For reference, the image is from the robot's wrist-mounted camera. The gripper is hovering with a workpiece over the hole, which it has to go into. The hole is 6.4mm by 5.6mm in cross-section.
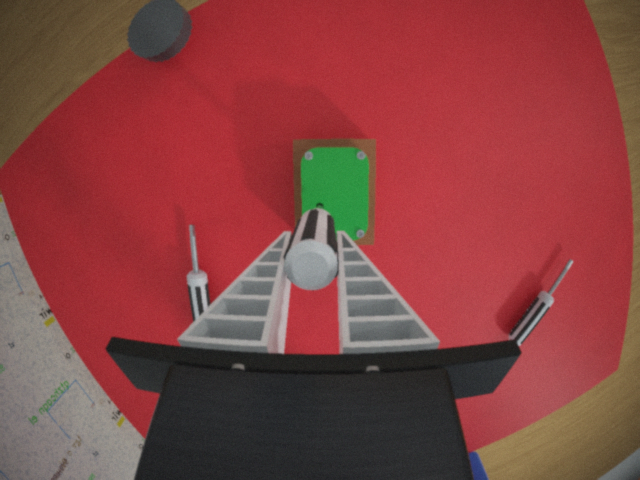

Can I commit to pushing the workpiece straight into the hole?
Yes. It's lined up and straight, so push it straight in.
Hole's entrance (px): (319, 206)
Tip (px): (319, 209)
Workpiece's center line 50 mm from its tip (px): (316, 227)
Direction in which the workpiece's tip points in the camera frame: [0.01, -0.27, 0.96]
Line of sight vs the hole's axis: 11 degrees
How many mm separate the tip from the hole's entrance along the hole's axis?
Can't tell exactly when looking along the axis: about 0 to 16 mm. A look from the side would settle it.
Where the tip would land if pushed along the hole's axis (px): (319, 206)
